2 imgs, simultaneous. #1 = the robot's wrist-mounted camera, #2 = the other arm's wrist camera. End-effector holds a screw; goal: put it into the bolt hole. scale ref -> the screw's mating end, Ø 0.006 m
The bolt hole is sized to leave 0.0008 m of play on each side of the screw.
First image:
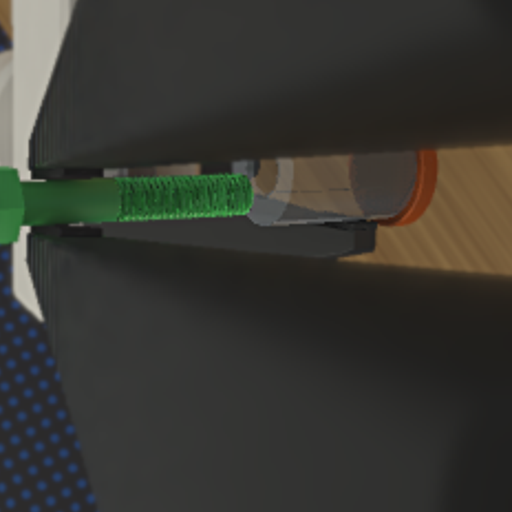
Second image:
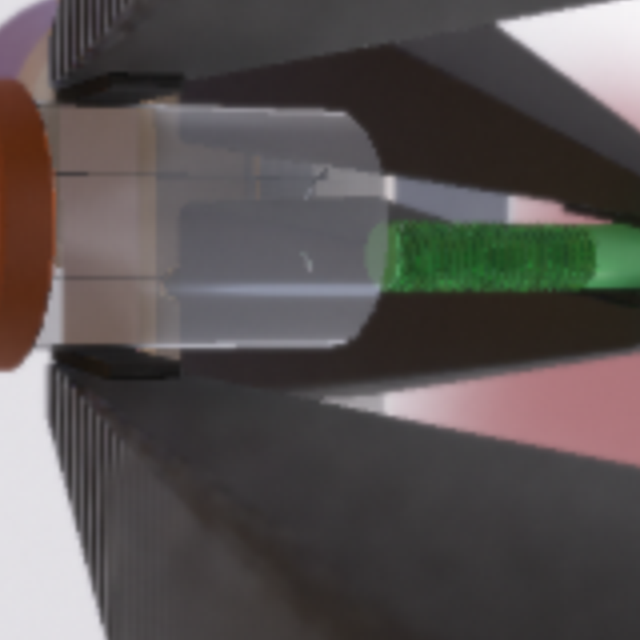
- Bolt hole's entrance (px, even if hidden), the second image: [331, 228]
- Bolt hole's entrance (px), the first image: [261, 169]
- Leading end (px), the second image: [381, 255]
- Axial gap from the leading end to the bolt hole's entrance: 11.5 mm
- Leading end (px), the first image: [243, 194]
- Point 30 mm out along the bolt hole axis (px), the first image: [89, 174]
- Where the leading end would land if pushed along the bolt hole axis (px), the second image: [259, 255]
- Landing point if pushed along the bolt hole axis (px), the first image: [307, 191]
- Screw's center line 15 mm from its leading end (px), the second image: [527, 256]
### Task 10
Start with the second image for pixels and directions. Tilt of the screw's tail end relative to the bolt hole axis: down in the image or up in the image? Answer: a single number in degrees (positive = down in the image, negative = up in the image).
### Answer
0
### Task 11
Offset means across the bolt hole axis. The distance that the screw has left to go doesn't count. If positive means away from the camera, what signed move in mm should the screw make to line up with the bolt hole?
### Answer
-12.8 mm
